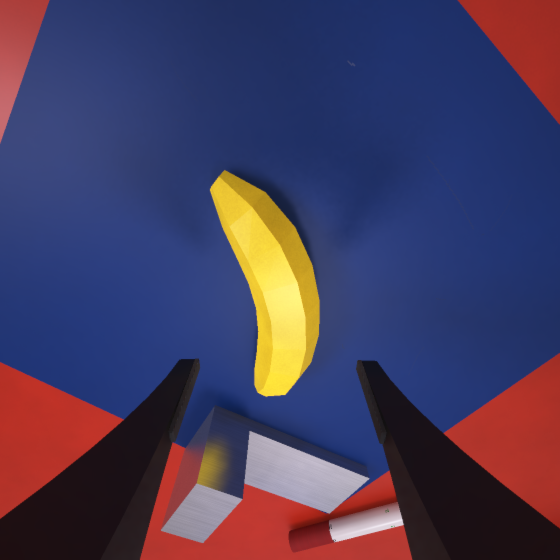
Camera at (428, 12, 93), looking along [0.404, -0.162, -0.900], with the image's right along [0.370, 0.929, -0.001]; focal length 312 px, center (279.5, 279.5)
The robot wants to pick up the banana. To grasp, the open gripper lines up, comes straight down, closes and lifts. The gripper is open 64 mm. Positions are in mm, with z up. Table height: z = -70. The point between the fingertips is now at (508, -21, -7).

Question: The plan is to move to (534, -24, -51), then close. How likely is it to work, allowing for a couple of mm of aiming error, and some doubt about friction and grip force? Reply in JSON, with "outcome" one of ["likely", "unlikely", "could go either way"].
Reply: {"outcome": "could go either way"}

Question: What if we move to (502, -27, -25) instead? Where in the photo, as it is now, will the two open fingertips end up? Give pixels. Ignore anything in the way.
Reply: (191, 330) and (332, 331)

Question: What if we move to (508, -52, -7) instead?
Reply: (134, 384) and (285, 385)

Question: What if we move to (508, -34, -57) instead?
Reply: (200, 308) and (315, 309)

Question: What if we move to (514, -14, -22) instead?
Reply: (228, 345) and (368, 346)
